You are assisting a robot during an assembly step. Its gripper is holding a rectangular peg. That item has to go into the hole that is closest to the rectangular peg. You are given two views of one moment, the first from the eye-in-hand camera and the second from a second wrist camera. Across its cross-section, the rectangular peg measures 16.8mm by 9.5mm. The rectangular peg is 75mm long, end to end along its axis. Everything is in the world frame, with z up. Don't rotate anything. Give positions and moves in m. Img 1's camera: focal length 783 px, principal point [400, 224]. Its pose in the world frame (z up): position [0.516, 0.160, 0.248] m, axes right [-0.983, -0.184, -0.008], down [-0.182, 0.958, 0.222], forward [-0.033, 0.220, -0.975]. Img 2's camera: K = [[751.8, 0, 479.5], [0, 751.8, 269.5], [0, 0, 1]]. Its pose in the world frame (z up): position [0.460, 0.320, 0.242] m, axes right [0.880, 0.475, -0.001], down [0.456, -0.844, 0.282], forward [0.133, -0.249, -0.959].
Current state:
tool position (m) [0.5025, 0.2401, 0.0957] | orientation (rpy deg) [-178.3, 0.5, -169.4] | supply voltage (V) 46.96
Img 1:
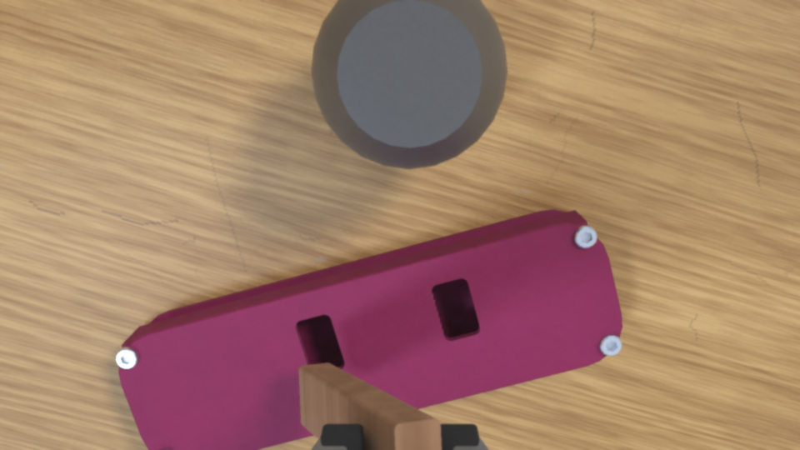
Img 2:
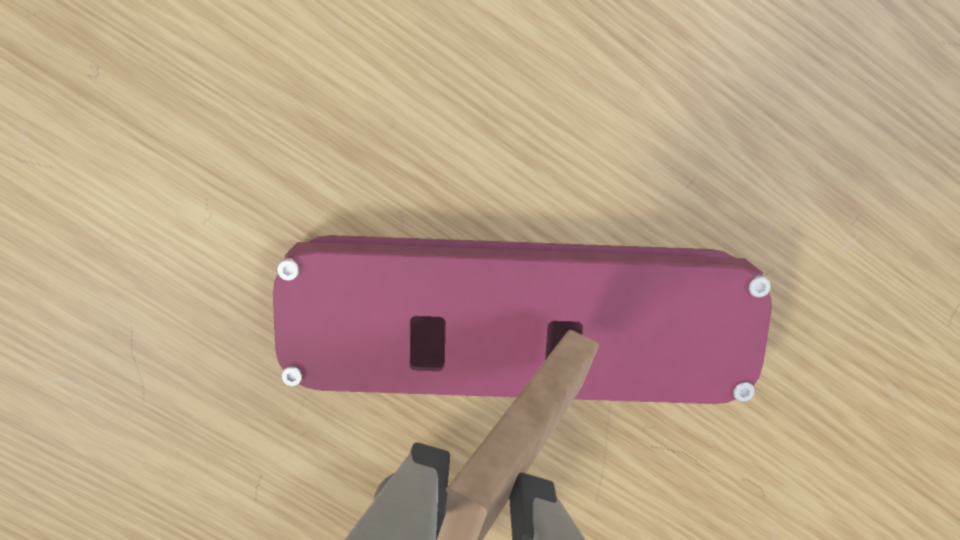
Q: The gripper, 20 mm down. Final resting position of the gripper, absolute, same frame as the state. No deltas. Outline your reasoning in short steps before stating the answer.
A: Now at [0.5025, 0.2401, 0.0957]
Move by [0.0000, 0.0000, -0.0200]
x: 0.5025 + 0.0000 = 0.5025
y: 0.2401 + 0.0000 = 0.2401
z: 0.0957 - 0.0200 = 0.0757
Answer: [0.5025, 0.2401, 0.0757]
